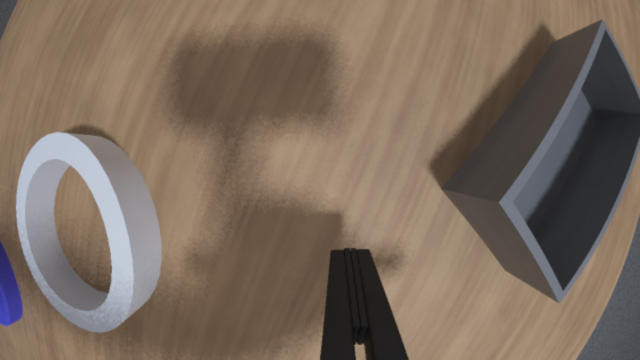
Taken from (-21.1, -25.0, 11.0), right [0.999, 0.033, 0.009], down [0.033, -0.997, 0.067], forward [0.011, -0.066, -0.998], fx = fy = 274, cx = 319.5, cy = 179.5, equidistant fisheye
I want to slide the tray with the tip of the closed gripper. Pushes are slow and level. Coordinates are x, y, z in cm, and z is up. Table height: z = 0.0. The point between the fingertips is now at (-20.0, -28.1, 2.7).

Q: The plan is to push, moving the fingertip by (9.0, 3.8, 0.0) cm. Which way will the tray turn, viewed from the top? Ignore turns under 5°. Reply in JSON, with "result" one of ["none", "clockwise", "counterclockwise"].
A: {"result": "none"}
